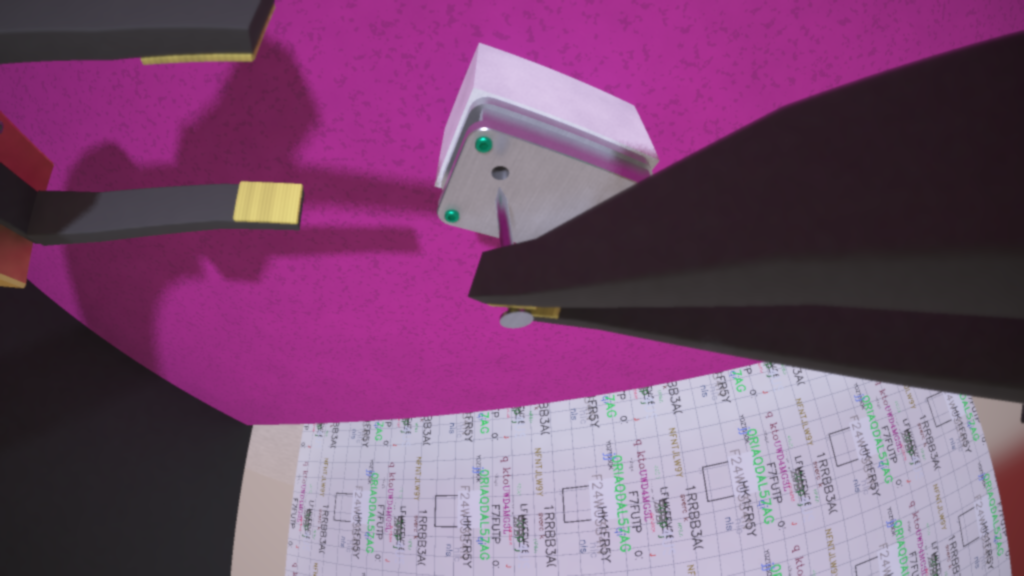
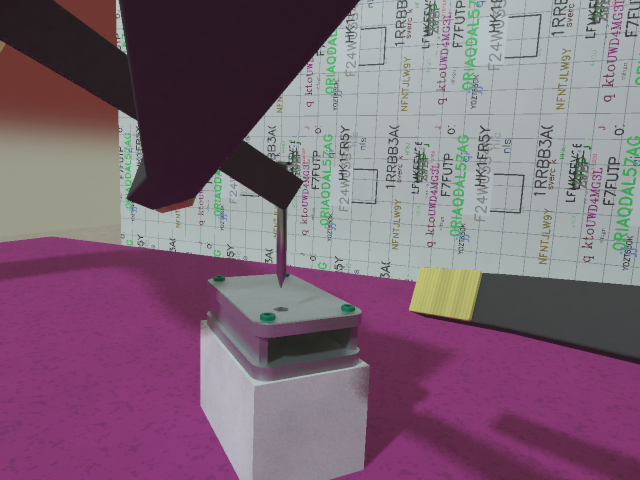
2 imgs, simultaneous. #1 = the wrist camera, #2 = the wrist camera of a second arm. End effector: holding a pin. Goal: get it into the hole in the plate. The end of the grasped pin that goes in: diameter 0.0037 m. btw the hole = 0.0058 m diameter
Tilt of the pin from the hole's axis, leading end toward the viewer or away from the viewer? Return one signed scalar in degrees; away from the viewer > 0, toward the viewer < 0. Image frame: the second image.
-6
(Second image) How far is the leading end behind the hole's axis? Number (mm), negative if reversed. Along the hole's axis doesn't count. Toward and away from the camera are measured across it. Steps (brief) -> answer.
The second image: leading end at [281, 288], hole at [281, 309]
The first image: leading end at [499, 187], hole at [500, 173]
Let g be the gap along the axis, d the offset away from the second image's camera, and s the offset to the right in the second image
s ≈ -0.4 mm
In the second image it looks 7.7 mm out along the axis: 0.96 g + 0.28 d = 7.7
In the first image it looks -0.2 mm across the axis (right is positive): 0.71 d - 0.71 s = -0.2
Solving: g = 8.2 mm, d = -0.7 mm
=> -0.7
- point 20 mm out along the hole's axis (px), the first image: [500, 216]
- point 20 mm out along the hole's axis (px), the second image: [283, 255]
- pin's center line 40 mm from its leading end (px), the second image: [282, 177]
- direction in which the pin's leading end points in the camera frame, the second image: [-0.02, 1.00, 0.04]
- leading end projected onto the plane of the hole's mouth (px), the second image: [280, 309]
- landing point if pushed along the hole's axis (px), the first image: [499, 171]
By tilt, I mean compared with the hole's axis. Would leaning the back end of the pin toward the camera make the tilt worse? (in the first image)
No
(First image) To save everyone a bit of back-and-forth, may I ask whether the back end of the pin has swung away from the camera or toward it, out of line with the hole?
Away
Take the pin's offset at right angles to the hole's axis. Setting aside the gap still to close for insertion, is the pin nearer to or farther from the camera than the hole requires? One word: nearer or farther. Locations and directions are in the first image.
nearer
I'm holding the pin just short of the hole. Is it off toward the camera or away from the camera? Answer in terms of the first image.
It's off toward the camera.
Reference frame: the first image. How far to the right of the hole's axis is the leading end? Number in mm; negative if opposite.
-0.2
